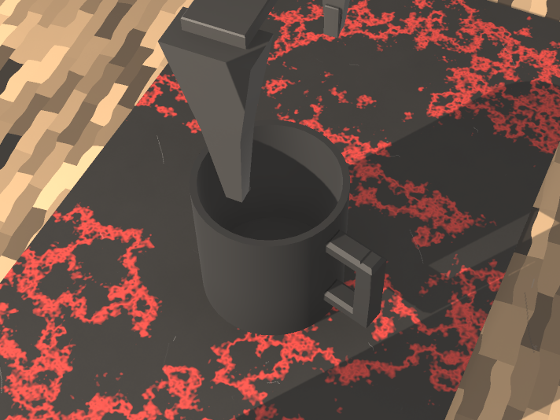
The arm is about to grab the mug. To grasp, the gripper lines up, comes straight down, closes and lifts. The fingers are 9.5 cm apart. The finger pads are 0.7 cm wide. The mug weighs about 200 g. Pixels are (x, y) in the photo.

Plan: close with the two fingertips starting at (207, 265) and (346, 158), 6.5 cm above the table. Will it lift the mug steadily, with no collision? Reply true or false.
true
